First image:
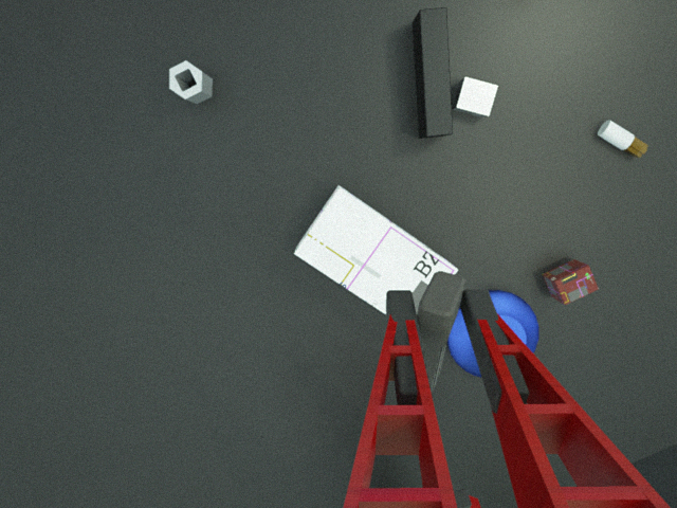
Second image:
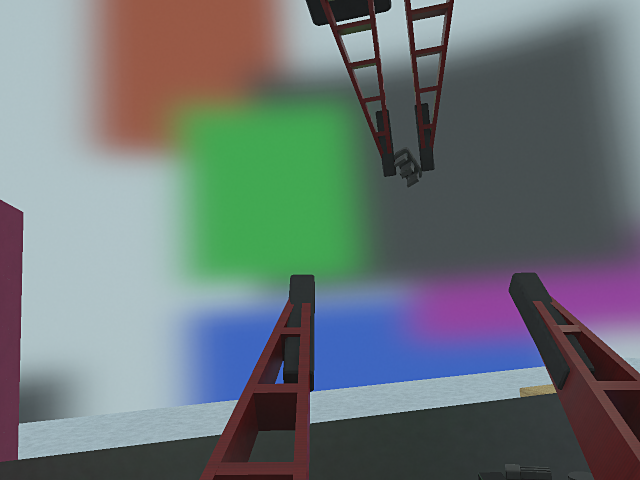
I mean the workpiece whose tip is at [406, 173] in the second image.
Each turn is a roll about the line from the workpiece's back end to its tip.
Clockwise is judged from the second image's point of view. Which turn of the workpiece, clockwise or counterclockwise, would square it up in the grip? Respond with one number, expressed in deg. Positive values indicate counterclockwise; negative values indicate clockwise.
-24
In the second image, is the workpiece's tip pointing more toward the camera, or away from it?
toward
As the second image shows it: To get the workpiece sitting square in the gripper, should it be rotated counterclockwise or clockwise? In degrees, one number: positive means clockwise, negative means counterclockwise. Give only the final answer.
24
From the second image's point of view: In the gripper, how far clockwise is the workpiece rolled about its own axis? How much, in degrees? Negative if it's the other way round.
-24
